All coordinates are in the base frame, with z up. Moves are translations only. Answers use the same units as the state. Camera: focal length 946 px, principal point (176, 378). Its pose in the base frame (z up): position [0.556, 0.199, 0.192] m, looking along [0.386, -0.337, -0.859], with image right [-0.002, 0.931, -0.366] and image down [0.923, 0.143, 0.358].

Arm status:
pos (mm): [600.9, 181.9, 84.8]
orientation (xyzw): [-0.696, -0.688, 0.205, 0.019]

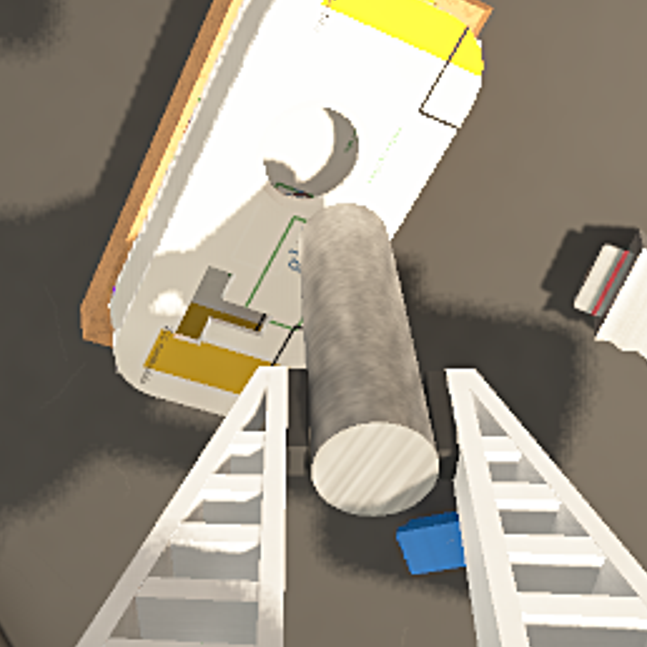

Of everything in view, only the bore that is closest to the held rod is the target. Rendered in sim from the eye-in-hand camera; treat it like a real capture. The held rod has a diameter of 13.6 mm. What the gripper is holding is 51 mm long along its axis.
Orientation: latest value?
[-0.696, -0.688, 0.205, 0.019]
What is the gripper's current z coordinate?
84.8 mm
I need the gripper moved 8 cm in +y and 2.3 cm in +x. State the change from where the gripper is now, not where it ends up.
[23.0, 80.0, 0.0]
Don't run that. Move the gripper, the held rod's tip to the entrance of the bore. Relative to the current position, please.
[-8.9, -10.8, -22.3]
